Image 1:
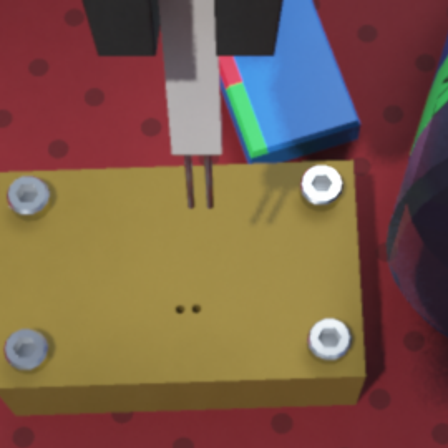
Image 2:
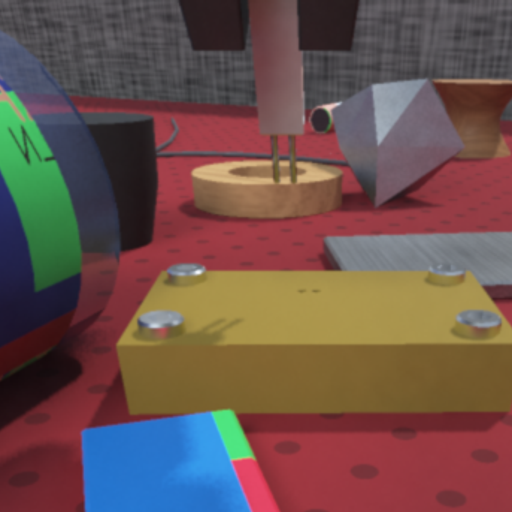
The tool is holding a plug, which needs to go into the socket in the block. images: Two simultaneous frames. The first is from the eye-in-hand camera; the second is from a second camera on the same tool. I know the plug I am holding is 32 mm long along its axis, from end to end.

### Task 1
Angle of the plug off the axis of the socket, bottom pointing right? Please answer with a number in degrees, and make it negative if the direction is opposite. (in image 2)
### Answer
+1
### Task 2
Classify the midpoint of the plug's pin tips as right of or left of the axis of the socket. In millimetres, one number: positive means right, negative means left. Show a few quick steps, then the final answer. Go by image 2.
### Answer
Bottom at [285, 181], socket at [308, 290]
Gap along the axis ≈ 17.3 mm
Pushed straight in, it lands at [288, 299]
Its miss has a component of 20.1 px left
Scale that way ≈ 5.91 px/mm
Offset = 20.1 / 5.91 = 3.4 mm
=> -3.4
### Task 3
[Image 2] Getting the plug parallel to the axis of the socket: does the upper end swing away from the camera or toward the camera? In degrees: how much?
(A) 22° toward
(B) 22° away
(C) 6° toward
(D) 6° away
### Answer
B
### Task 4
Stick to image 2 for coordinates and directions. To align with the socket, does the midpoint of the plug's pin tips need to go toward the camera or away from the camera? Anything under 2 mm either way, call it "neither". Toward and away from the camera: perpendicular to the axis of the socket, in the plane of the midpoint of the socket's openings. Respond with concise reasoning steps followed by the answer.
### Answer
Image 2: bottom at [285, 181], socket at [308, 290]
Image 1: bottom at [200, 206], socket at [188, 308]
Let g be the gap along the axis, d the offset away from image 2's camera, and s the offset to the right in image 2
s ≈ -3.4 mm
In image 2 it looks 15.3 mm out along the axis: 0.96 g + 0.28 d = 15.3
In image 1 it looks 12.3 mm out along the axis: 0.51 g - 0.85 d + 0.11 s = 12.3
Solving: g = 17.3 mm, d = -4.6 mm
=> Away
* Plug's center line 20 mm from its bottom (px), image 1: [190, 28]
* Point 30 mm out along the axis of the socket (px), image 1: [164, 167]
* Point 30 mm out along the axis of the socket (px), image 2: [306, 75]
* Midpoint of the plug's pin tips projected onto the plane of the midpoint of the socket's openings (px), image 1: [208, 281]
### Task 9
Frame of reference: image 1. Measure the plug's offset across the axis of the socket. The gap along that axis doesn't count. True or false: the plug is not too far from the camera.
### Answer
False
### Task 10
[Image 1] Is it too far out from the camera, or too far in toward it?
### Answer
Too far out from the camera, 4.1 mm.
